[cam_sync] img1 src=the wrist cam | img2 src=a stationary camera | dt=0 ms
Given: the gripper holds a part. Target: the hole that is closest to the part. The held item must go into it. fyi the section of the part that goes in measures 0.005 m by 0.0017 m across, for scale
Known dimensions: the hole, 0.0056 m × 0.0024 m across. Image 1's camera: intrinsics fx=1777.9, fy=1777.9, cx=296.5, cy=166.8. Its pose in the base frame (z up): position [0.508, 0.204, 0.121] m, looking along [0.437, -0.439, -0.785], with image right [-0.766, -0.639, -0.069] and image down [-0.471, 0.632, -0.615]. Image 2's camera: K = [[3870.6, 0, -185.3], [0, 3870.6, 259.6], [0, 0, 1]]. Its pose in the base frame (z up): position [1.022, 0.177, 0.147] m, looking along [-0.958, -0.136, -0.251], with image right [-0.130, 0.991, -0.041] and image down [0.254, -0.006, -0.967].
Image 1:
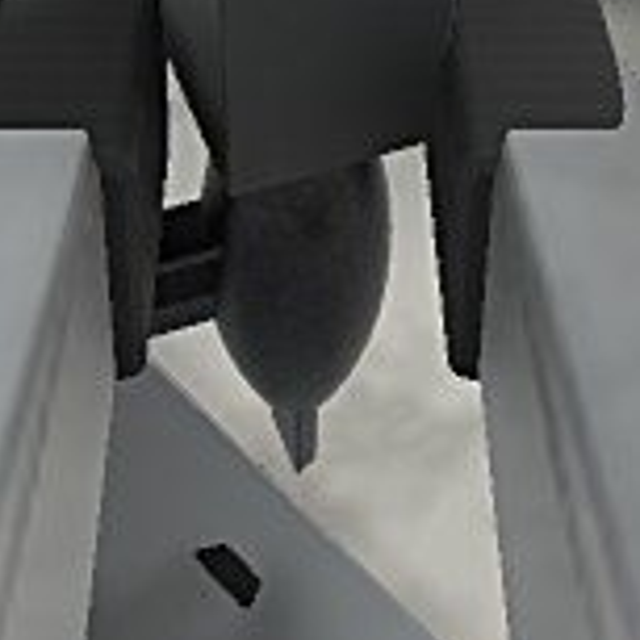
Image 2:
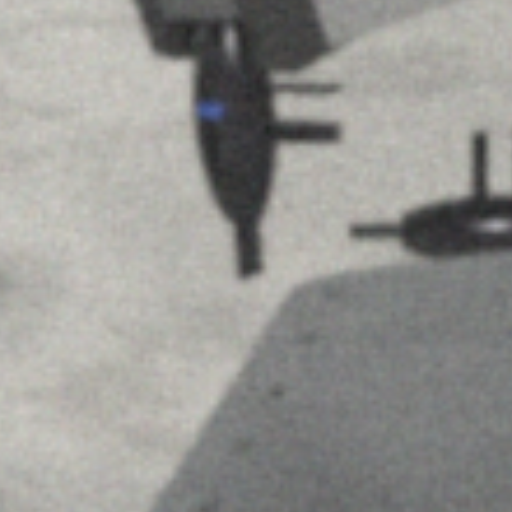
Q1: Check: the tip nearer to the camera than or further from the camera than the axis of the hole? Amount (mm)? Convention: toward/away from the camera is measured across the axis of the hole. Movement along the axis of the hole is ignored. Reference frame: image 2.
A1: Further, 1 mm
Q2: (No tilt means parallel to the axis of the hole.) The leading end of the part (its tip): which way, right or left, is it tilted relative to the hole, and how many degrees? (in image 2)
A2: Left, 4°
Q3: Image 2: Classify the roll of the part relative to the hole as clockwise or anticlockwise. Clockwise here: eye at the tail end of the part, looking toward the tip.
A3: Clockwise
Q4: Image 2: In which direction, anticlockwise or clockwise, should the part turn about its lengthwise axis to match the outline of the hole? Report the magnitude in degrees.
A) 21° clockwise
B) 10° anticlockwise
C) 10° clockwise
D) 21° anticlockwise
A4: D
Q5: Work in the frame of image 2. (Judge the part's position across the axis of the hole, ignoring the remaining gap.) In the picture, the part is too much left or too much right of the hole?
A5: Too much left
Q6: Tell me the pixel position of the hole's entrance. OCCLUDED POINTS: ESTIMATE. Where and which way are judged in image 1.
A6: (231, 572)
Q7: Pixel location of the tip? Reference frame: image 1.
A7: (295, 440)
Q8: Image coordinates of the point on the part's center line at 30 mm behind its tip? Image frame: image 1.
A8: (295, 133)
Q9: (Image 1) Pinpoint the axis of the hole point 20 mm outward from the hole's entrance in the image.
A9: (236, 392)
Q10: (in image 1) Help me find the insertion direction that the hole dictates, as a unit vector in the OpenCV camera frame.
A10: [-0.04, 0.69, 0.72]
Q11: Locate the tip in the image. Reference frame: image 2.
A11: (249, 276)
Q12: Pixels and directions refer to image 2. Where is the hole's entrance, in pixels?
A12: (306, 340)
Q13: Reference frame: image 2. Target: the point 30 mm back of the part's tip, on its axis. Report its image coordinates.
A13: (228, 41)
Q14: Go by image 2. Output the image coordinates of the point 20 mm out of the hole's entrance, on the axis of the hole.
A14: (281, 186)
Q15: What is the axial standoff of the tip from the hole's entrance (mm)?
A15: 9 mm
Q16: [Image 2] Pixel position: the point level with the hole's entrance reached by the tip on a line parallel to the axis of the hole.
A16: (260, 346)
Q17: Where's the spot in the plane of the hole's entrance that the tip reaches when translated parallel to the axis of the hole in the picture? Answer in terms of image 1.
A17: (290, 517)
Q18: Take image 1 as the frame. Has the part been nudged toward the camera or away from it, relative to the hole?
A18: Away from it
